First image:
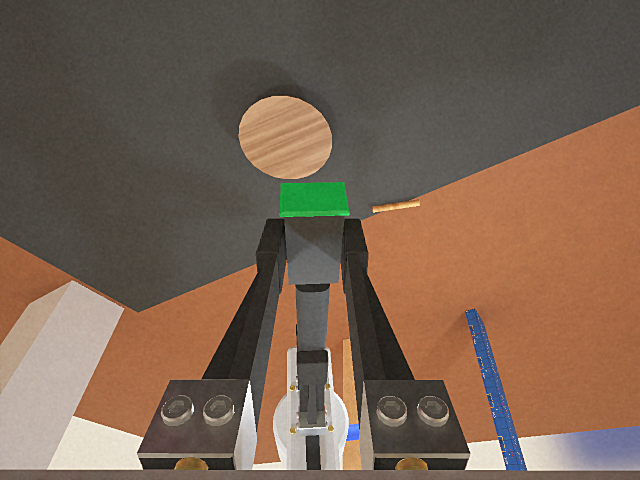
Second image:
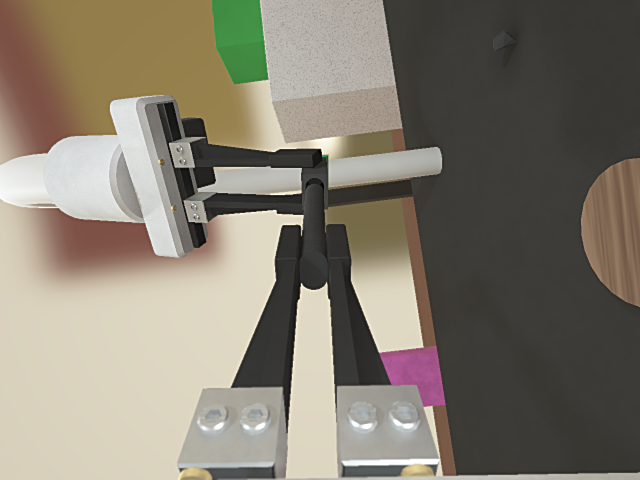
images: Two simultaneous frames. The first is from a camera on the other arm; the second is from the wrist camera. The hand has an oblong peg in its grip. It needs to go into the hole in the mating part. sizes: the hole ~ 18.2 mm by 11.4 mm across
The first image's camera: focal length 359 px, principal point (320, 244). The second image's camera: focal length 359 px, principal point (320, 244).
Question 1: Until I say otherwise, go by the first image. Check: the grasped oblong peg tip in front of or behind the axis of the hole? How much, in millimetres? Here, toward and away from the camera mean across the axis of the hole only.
0.0 mm

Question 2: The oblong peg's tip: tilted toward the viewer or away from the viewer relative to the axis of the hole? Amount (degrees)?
0.0°

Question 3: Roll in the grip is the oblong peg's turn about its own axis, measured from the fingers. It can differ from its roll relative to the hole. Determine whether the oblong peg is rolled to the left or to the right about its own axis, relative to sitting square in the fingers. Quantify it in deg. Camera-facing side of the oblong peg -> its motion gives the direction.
0.0°
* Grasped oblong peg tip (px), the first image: (312, 283)
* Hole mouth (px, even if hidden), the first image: (312, 270)
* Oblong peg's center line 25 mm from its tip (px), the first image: (312, 311)
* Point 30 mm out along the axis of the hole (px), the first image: (312, 306)
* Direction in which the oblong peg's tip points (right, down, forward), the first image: [0.02, -0.69, -0.72]
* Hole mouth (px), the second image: (314, 192)
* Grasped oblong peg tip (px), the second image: (314, 198)
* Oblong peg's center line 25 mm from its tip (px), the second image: (314, 214)
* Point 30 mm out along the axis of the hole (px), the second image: (314, 210)
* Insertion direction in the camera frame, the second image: [-0.01, -0.46, 0.89]
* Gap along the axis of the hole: 10.1 mm
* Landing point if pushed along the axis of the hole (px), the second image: (314, 192)
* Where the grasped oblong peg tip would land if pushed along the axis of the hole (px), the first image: (312, 270)
